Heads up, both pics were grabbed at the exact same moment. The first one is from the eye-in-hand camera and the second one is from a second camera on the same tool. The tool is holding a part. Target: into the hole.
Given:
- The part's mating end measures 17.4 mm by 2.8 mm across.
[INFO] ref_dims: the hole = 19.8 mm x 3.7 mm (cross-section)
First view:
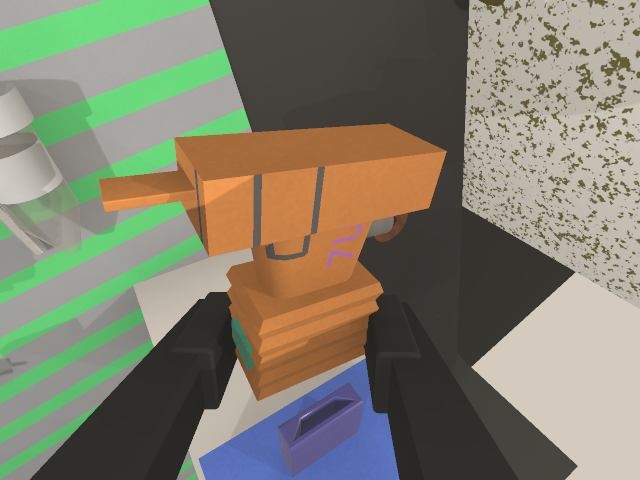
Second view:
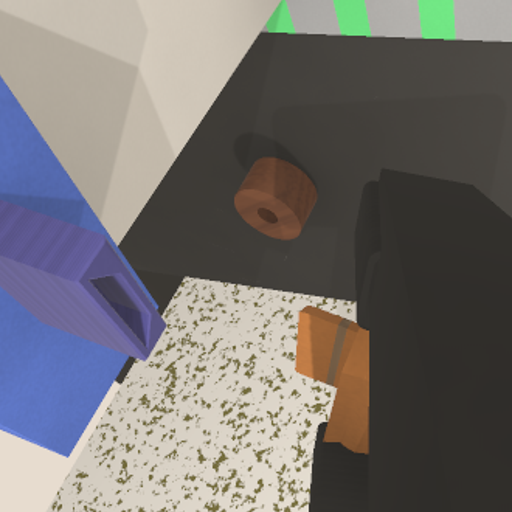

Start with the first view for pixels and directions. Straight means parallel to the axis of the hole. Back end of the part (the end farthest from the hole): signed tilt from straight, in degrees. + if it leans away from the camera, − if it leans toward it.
5°
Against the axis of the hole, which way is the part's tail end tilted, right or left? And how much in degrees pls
5° right
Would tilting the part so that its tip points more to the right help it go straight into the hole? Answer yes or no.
yes
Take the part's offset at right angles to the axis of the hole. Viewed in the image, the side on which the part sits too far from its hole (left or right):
Left
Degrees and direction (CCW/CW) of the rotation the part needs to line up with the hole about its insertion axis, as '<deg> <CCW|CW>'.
3 CCW
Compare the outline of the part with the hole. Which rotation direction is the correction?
Counterclockwise
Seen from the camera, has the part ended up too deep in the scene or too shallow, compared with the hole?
Too shallow
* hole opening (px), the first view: (321, 413)
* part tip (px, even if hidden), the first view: (296, 366)
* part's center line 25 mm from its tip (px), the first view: (305, 283)
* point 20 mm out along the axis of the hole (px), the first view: (323, 373)
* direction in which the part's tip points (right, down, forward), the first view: [-0.11, 0.83, 0.55]
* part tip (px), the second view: (300, 335)
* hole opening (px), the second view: (129, 307)
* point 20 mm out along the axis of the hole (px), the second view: (259, 354)
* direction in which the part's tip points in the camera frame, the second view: [-0.93, -0.36, 0.03]
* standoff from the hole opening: 25.9 mm
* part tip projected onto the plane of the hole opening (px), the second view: (118, 270)
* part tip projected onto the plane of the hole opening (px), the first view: (298, 419)
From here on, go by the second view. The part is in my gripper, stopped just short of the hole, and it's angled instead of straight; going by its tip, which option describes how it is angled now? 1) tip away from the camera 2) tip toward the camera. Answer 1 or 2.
2
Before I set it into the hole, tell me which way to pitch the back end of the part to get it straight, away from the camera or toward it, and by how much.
Toward the camera by 7°
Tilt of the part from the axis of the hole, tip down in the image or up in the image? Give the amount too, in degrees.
1° up
